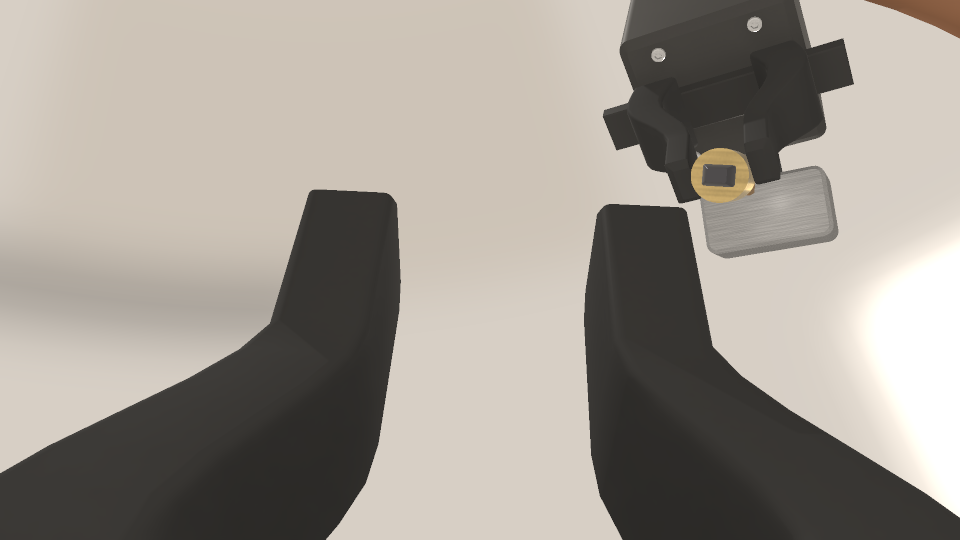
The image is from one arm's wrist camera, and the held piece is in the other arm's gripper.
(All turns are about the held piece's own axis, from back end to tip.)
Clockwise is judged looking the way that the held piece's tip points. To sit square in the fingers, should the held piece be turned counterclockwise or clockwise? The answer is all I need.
clockwise
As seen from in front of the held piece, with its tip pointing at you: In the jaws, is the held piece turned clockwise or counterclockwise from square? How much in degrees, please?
clockwise, 17.7°
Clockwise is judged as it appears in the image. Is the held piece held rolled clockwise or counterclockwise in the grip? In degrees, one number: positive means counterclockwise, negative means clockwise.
-17.7
